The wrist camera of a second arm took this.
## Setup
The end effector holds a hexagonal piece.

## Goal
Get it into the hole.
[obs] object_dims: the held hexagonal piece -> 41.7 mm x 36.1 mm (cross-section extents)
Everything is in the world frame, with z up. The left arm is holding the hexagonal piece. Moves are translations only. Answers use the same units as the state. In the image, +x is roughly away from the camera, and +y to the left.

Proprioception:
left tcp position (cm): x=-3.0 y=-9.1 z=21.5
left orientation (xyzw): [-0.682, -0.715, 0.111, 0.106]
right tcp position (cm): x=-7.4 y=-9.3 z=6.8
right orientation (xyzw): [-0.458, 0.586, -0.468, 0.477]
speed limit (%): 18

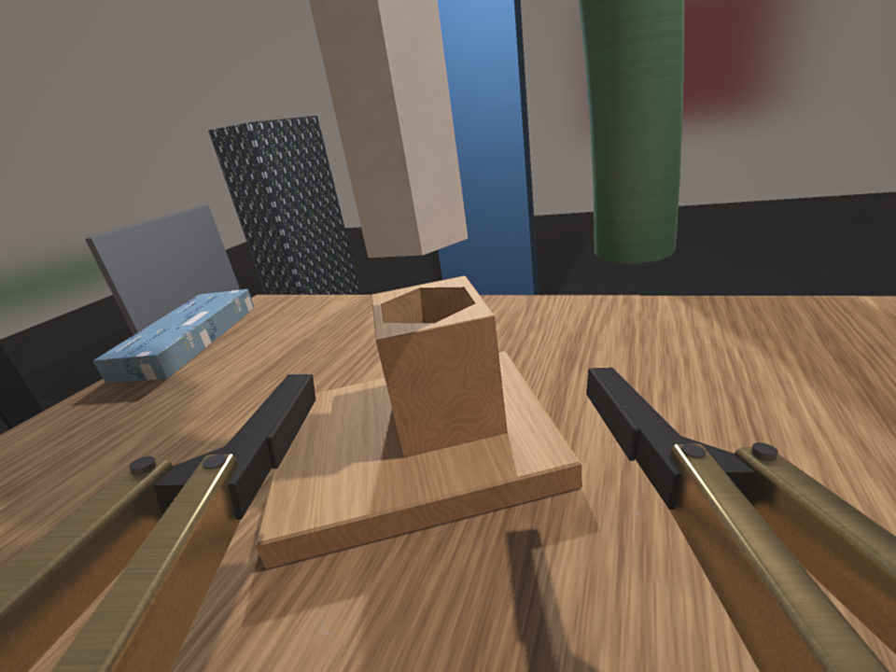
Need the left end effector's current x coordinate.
-3.0

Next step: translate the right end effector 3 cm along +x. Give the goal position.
x=-4.4 y=-9.3 z=6.8

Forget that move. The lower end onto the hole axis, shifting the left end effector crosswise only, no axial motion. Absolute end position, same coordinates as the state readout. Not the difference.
x=-1.4 y=-9.1 z=21.5
